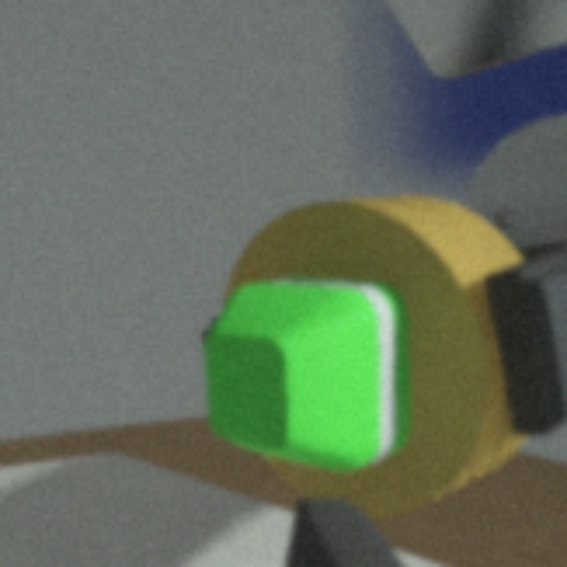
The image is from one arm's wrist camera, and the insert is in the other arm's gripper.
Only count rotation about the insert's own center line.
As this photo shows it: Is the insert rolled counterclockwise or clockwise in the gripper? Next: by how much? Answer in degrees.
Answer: clockwise, 11°
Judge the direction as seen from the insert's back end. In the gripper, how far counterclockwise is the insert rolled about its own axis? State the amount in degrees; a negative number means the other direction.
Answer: 11
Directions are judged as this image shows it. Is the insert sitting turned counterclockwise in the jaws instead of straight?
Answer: no
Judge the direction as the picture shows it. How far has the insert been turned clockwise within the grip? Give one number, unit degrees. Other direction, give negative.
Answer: 11
